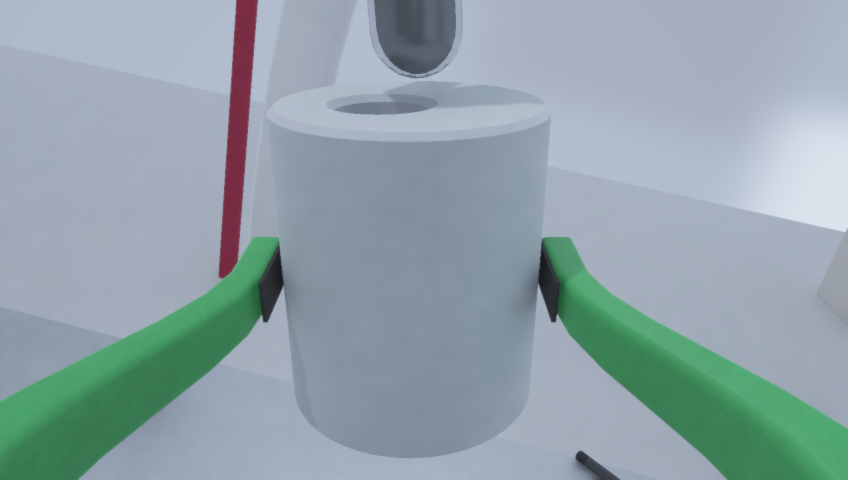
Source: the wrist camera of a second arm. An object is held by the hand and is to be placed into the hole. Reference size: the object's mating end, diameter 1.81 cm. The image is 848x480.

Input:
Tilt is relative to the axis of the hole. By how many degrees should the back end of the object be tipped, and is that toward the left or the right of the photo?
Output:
3°, toward the right.
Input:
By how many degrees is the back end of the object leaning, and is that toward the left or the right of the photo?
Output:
3°, toward the left.
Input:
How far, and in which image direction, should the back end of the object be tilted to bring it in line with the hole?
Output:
3° to the right
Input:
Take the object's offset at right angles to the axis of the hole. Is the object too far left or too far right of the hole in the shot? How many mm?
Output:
Right, 7 mm
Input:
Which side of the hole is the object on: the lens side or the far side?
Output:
the far side
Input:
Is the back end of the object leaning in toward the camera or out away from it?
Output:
away
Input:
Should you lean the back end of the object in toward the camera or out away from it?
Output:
toward
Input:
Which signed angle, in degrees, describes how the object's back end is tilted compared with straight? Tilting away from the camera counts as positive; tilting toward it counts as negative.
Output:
+4°
